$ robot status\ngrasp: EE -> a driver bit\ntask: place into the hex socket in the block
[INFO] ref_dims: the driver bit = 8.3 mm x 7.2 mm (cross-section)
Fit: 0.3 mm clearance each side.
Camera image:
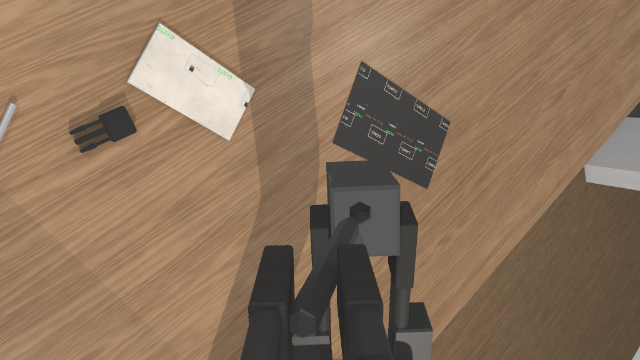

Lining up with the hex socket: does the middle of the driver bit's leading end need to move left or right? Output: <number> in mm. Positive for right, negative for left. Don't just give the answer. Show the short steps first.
Leading end at (349, 226), hex socket at (360, 212)
Gap along the axis ≈ 10.5 mm
Pushed straight in, it lands at (347, 217)
Its miss has a component of 13.6 px left
Scale that way ≈ 2.57 px/mm
Offset = 13.6 / 2.57 = 5.3 mm
So: 5.3

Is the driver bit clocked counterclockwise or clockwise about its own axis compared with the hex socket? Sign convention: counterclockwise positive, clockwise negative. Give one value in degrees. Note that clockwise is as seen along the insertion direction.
1

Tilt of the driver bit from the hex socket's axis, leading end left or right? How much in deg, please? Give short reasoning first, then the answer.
Leading end at (349, 226)
50 mm back along its center line: (315, 295)
If it were straight, that would be at (364, 291)
The difference has a component of 49.1 px left
At about 3.79 px/mm, that's 49.1 / 3.79 = 13.0 mm
Its rear end leans asin(13.0 / 50) = 15° that way, so its leading end points right
So: Right, 15°

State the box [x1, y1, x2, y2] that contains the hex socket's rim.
[350, 202, 370, 223]

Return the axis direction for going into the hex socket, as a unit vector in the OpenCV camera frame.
[-0.02, -0.24, 0.97]

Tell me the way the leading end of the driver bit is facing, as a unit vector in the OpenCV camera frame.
[0.24, -0.27, 0.93]
